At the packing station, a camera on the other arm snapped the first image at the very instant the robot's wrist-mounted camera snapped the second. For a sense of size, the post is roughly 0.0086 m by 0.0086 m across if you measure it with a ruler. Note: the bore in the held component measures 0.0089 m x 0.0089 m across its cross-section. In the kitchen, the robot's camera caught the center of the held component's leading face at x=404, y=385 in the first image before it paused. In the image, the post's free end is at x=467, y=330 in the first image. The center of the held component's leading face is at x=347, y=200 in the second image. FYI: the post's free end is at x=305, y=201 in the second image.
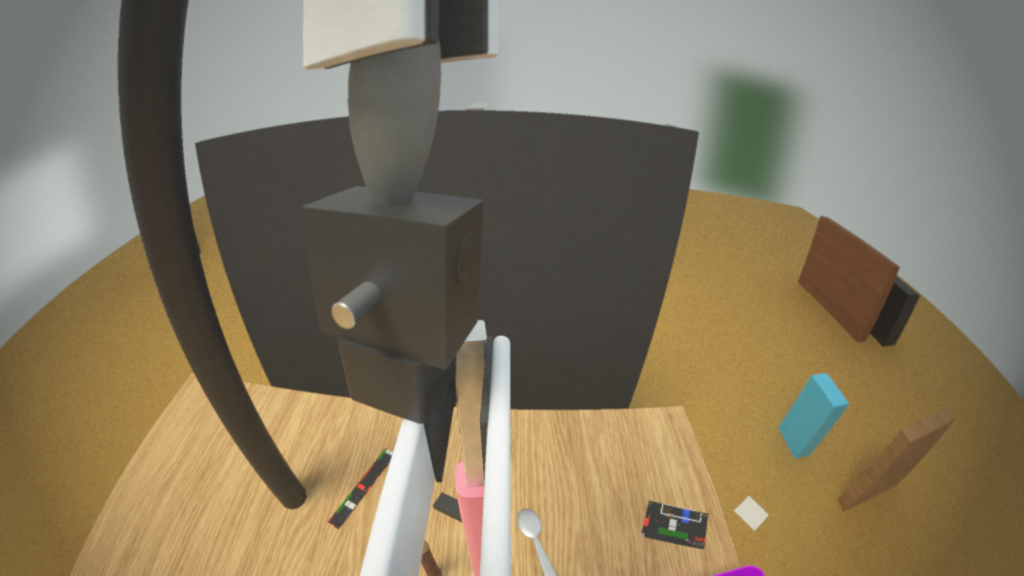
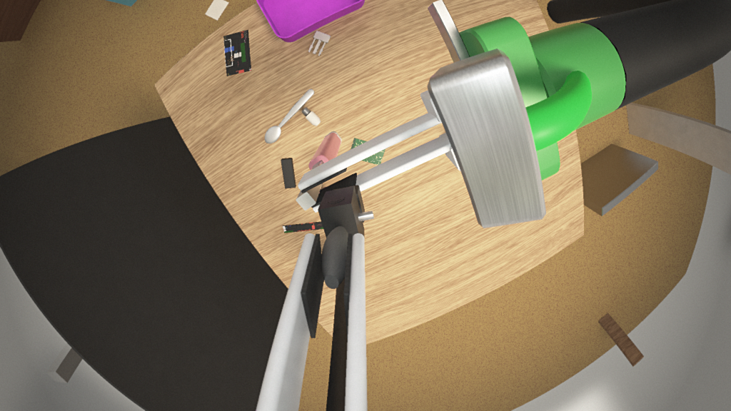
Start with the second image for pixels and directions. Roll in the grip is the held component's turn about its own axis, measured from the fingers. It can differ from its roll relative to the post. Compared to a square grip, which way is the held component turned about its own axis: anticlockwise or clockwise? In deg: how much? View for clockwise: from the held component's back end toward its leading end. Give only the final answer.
Anticlockwise, 12 deg
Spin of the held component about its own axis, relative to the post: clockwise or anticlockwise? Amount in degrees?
Clockwise, 23 deg
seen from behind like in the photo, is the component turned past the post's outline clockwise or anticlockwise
clockwise
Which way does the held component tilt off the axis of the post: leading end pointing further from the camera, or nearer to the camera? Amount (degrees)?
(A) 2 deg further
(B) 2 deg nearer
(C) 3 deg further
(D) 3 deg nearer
C
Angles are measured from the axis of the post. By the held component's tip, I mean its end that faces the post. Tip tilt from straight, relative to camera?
3° away from the camera.
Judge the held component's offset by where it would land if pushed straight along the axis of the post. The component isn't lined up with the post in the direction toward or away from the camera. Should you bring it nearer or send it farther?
Farther
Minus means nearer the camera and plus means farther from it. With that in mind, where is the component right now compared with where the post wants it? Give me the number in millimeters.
-7.3 mm
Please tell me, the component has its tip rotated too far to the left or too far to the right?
Too far to the right.
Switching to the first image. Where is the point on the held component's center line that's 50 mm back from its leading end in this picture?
x=392, y=102
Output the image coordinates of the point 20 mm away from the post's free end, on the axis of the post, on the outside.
x=462, y=251
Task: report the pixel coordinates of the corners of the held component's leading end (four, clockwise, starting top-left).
x=389, y=352, x=458, y=372, x=424, y=426, x=348, y=399
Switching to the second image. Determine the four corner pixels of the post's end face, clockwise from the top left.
x=295, y=199, x=306, y=191, x=316, y=203, x=305, y=211
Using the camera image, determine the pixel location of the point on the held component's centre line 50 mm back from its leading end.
x=337, y=250
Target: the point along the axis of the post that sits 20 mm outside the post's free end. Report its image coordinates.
x=298, y=219
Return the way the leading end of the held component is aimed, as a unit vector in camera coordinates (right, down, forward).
[0.02, -0.39, 0.92]
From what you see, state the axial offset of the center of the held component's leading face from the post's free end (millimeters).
0.8 mm
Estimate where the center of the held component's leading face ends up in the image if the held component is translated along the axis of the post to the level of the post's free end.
x=347, y=200
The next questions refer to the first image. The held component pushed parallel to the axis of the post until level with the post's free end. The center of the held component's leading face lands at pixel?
x=405, y=389
